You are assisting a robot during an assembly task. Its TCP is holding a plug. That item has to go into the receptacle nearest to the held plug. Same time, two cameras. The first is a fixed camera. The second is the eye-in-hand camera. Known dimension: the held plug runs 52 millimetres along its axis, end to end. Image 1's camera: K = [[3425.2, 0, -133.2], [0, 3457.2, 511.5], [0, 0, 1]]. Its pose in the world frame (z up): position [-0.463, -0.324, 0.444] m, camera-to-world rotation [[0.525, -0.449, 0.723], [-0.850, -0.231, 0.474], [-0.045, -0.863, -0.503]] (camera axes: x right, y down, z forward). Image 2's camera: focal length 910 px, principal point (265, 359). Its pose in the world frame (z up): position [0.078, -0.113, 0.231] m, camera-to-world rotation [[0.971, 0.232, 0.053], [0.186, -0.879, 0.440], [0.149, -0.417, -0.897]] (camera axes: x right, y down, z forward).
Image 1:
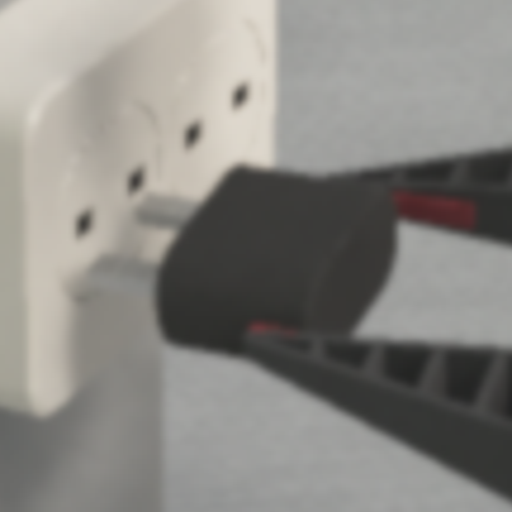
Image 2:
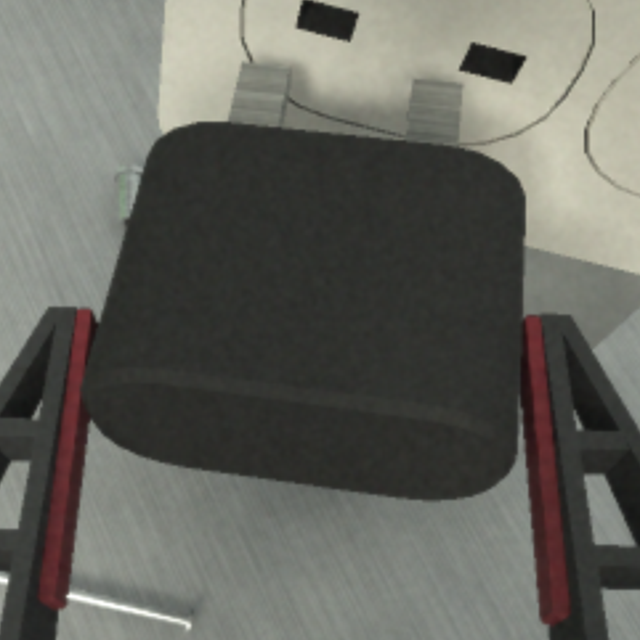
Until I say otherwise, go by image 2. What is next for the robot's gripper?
Roll the plug 10.4° clockwise, as seen from its rear end. Move the plug 6.6 mm right and 3.4 mm closer to the camera. Then guide it straight in.
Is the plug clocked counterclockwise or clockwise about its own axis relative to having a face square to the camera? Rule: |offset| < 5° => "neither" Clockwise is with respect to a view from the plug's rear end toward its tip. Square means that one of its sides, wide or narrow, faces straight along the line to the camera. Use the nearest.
neither
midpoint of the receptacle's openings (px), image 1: (110, 202)
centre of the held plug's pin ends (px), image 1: (117, 238)
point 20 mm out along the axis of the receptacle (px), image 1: (198, 221)
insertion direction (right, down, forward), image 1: [-0.85, -0.23, 0.47]
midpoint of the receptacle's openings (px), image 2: (410, 42)
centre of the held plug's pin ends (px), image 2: (350, 81)
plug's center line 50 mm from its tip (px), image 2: (295, 429)
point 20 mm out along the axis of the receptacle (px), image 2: (390, 164)
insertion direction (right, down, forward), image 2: [0.19, -0.88, 0.44]
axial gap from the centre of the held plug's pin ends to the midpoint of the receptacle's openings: 4.8 mm
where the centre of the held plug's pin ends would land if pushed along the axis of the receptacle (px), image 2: (356, 54)
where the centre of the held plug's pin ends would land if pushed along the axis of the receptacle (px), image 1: (96, 233)
